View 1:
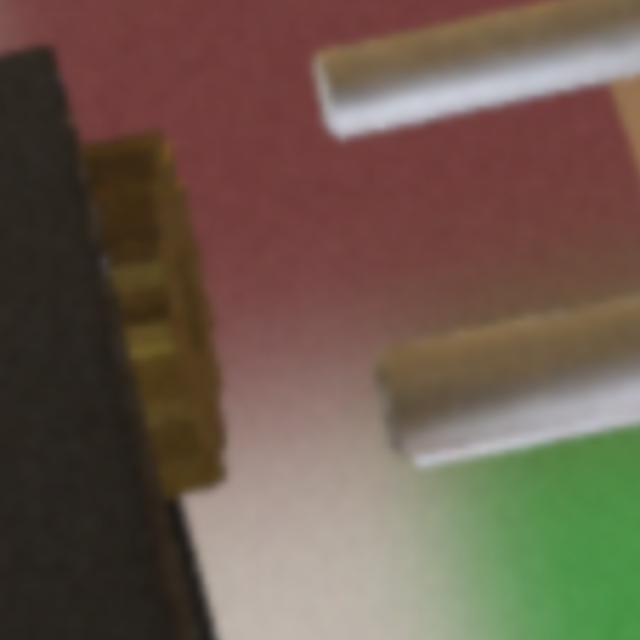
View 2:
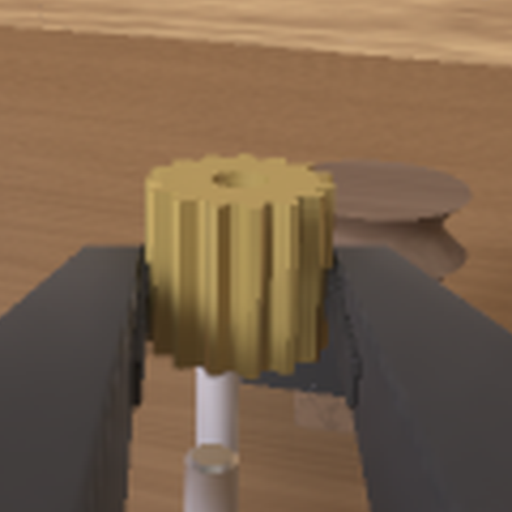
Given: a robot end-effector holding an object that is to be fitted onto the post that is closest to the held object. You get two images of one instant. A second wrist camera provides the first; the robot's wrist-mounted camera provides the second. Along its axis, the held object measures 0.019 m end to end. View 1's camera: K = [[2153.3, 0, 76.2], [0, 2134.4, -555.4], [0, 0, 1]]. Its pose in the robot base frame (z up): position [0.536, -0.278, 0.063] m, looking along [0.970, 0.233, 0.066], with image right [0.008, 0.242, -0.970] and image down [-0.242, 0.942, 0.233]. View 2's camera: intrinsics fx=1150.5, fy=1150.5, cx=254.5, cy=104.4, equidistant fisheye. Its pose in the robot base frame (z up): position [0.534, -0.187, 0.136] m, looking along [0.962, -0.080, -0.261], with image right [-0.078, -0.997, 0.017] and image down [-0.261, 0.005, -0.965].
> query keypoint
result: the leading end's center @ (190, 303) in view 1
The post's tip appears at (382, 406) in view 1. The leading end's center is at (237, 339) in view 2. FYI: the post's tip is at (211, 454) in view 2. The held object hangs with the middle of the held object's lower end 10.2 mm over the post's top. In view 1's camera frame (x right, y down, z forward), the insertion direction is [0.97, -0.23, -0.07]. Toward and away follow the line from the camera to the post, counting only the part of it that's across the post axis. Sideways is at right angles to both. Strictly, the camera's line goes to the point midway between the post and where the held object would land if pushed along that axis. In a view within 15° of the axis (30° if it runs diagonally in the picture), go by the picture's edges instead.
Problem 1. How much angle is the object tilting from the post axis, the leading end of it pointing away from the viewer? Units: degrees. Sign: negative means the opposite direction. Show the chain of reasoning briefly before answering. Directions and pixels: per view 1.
Leading end at (190, 303)
10 mm back along its center line: (32, 331)
If it were straight, that would be at (32, 336)
The difference has a component of 0.8 px away from the viewer
At about 2.78 px/mm, that's 0.8 / 2.78 = 0.3 mm
Its rear end leans asin(0.3 / 10) = 2° that way, so its leading end points toward the viewer
Answer: -2
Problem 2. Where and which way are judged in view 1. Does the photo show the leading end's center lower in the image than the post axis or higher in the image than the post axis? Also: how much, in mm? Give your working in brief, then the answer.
Leading end at (190, 303), post at (382, 406)
Gap along the axis ≈ 10.2 mm
Pushed straight on, it lands at (353, 269)
Its miss has a component of 139.8 px toward the top of the picture
Scale that way ≈ 18.25 px/mm
Offset = 139.8 / 18.25 = 7.7 mm
Answer: 7.7 mm higher
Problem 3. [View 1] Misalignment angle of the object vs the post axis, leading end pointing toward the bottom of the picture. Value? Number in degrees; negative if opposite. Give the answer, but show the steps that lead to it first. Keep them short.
Leading end at (190, 303)
10 mm back along its center line: (32, 331)
If it were straight, that would be at (32, 336)
The difference has a component of 4.8 px toward the top of the picture
At about 17.34 px/mm, that's 4.8 / 17.34 = 0.3 mm
Its rear end leans asin(0.3 / 10) = 2° that way, so its leading end points toward the bottom of the picture
Answer: 2
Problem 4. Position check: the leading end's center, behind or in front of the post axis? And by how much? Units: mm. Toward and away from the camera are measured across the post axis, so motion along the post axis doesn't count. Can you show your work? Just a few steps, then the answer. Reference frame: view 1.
View 1: leading end at (190, 303), post at (382, 406)
View 2: leading end at (237, 339), post at (211, 454)
Let g be the gap along the axis, d the offset away from view 1's camera, and s the offset downward in view 1
s ≈ -7.7 mm
In view 1 it looks 10.1 mm out along the axis: 1.0 g - 0.03 d = 10.1
In view 2 it looks 2.9 mm across the axis (right is positive): -0.64 d - 0.77 s = 2.9
Solving: g = 10.2 mm, d = 4.7 mm
Answer: 4.7 mm behind
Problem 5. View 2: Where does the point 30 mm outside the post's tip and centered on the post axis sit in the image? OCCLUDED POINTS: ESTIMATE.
(212, 202)
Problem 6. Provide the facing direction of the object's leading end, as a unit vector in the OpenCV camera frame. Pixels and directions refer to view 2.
[-0.02, 0.97, 0.22]
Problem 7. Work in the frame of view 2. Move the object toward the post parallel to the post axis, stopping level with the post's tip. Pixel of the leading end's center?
(236, 416)
